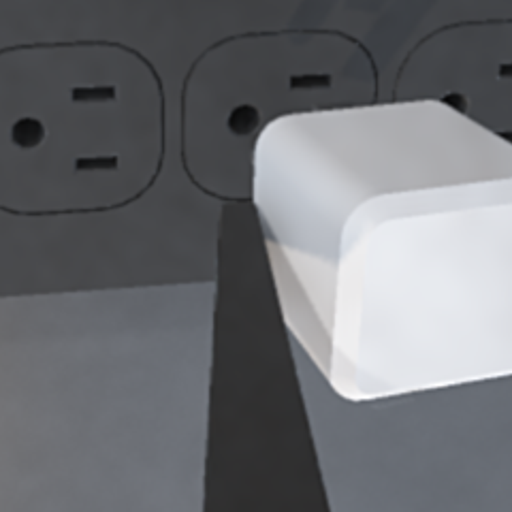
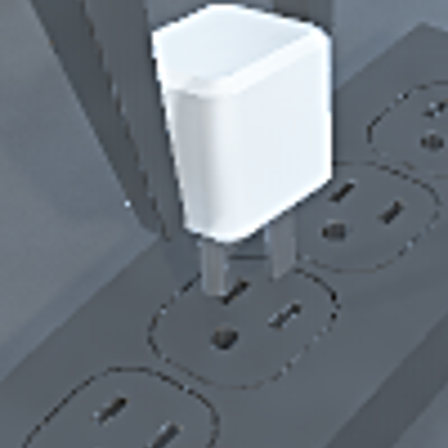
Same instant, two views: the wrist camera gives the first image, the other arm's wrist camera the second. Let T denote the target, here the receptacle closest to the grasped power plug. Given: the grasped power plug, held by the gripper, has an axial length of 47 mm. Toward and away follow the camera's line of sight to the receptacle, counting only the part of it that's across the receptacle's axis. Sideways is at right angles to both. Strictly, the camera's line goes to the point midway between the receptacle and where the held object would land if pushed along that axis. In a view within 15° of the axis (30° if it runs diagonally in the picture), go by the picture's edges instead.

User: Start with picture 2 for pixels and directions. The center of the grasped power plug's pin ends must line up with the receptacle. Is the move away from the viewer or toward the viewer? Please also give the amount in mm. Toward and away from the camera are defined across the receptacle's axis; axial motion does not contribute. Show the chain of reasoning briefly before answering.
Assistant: Picture 2: tip at (237, 275), receptacle at (243, 318)
Picture 1: tip at (297, 147), receptacle at (279, 118)
Let g be the gap along the axis, d the offset away from picture 2's camera, and s the offset to the right in picture 2
s ≈ 0.2 mm
In picture 2 it looks 8.0 mm out along the axis: 0.72 g + 0.7 d = 8.0
In picture 1 it looks 0.2 mm across the axis (right is positive): 0.97 d + 0.24 s = 0.2
Solving: g = 11.0 mm, d = 0.2 mm
Answer: Toward, 0.2 mm
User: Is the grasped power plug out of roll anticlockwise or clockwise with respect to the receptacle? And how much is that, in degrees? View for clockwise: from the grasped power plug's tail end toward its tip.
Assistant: Clockwise, 1°
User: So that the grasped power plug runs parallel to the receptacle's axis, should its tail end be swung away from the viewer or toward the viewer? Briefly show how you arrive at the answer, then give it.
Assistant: If it were straight, the grasped power plug would be seen about 48° from end-on
It's seen about 56° from end-on
Its tail end leans 56 - 48 = 8° away from the viewer, so its tip points toward the viewer
Answer: Toward
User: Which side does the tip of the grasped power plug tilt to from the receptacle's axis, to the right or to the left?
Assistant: Left
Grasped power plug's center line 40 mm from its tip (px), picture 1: (430, 268)
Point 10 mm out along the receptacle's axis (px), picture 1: (294, 144)
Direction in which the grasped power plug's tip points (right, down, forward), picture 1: [-0.24, -0.36, 0.90]
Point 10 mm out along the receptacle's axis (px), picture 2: (237, 280)
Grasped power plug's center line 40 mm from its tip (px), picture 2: (221, 78)
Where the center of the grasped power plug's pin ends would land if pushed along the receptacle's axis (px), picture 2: (243, 317)
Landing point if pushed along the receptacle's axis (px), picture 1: (280, 118)
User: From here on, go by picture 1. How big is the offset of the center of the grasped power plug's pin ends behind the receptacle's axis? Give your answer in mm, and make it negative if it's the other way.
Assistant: 0.1
